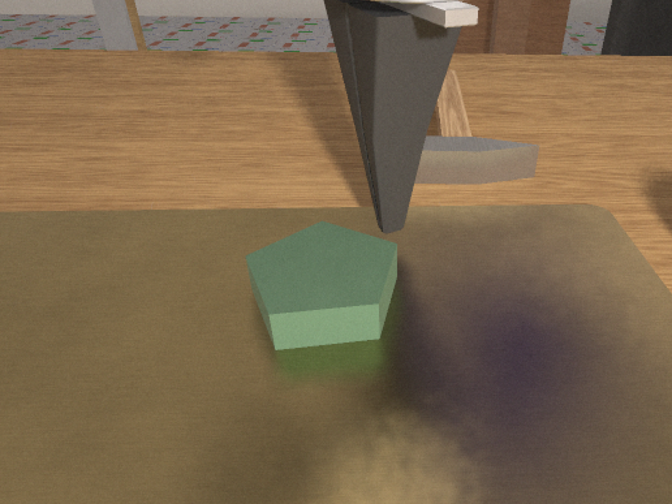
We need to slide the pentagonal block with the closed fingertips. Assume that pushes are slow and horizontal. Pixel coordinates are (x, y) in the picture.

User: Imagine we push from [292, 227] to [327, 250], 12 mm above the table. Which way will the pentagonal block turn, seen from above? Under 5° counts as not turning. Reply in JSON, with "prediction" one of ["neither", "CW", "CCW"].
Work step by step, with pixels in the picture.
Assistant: In the picture, it goes mostly right.
The center of mass is at [325, 281]. Projected to the push's height, it's at [324, 277].
The push's line passes above the center of mass.
Pushing right, above the center of mass, turns it clockwise.
Answer: {"prediction": "CW"}
